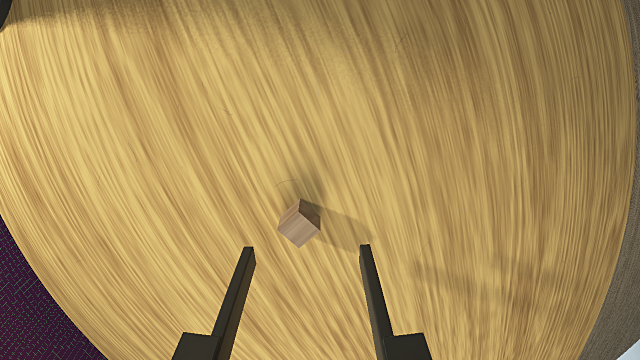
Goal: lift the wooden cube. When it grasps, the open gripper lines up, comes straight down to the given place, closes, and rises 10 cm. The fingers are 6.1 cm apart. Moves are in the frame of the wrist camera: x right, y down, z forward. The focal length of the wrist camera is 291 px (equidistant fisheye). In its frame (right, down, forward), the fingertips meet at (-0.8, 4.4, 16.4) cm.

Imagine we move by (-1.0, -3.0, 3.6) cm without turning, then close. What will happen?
A finger catches its edge, and pushes it aside.
